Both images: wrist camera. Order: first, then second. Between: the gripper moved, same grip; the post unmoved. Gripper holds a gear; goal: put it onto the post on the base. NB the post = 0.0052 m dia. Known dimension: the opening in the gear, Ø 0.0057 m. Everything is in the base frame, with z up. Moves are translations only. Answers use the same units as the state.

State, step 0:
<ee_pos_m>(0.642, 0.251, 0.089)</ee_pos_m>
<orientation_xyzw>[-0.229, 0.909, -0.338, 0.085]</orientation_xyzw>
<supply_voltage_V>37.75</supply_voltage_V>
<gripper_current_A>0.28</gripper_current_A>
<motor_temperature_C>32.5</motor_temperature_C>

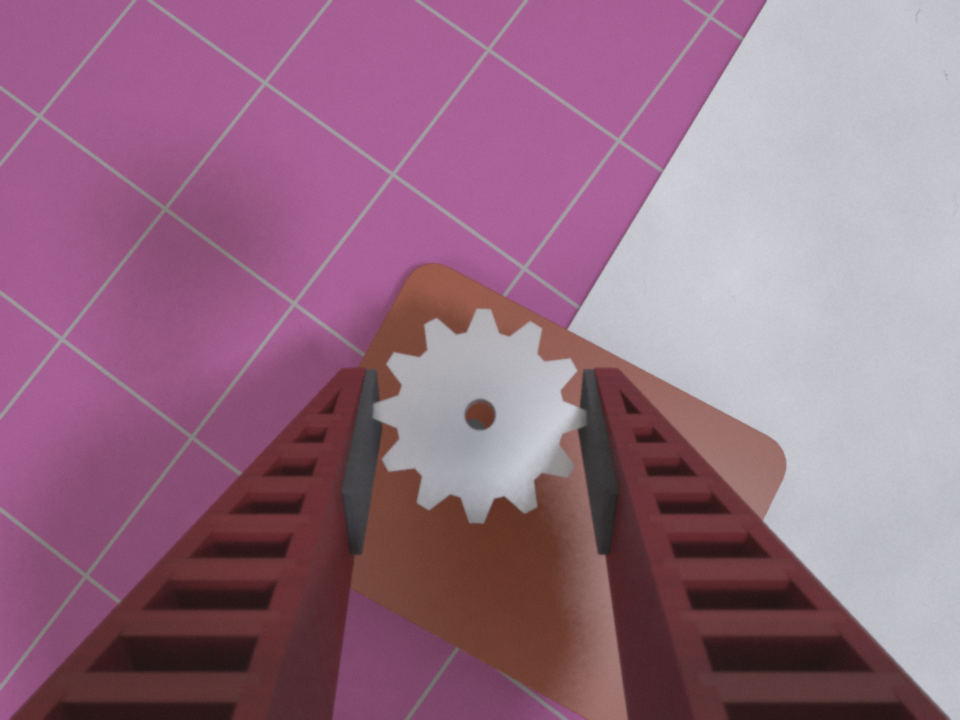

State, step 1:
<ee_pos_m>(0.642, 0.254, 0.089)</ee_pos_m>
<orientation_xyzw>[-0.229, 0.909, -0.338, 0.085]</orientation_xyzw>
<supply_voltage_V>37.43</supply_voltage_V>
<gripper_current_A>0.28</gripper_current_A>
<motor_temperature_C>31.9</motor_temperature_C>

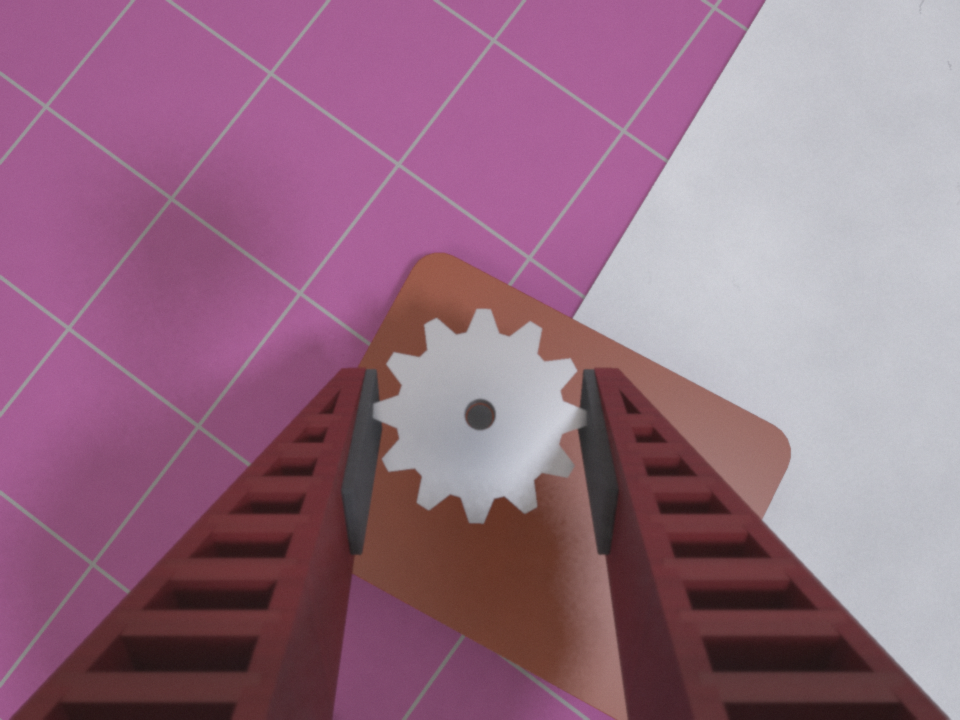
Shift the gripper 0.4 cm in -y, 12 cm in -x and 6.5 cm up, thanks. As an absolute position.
(0.522, 0.250, 0.154)
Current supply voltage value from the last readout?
37.43 V
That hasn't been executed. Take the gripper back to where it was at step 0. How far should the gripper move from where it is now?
(0.000, -0.003, 0.000)
